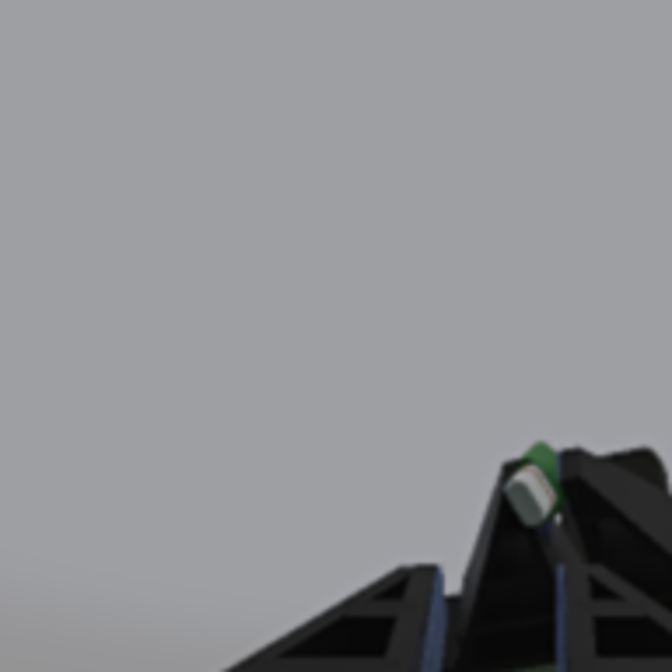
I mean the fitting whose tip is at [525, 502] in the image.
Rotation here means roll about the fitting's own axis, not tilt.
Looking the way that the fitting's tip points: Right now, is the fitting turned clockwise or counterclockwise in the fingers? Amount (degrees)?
19° clockwise
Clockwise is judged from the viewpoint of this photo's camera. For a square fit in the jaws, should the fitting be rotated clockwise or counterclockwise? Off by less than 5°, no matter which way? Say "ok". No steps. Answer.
clockwise
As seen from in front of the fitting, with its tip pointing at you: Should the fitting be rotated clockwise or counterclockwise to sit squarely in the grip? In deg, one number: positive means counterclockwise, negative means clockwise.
-19
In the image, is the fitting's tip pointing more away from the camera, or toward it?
toward
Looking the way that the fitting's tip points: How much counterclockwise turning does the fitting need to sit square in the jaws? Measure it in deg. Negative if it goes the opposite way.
19
